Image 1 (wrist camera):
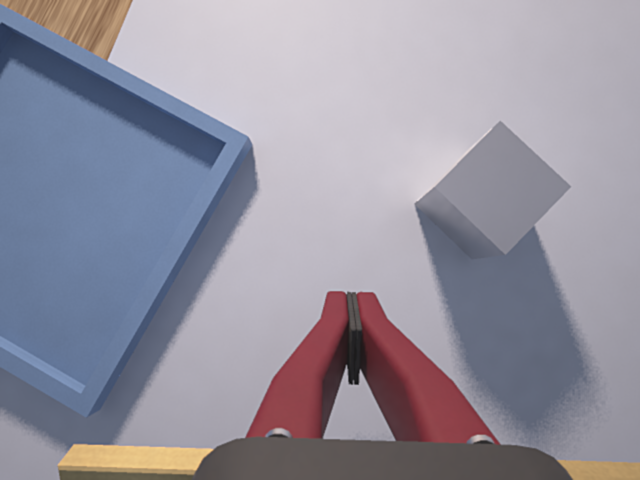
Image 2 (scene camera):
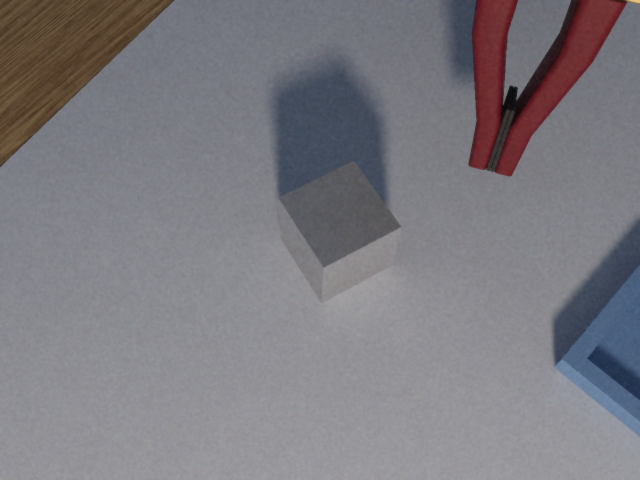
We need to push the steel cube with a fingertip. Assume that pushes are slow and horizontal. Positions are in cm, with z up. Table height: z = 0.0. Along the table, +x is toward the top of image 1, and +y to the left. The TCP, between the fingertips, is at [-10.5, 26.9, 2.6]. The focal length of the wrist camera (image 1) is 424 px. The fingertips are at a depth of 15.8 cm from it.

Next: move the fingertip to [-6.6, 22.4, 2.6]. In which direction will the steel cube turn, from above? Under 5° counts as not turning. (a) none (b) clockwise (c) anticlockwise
a
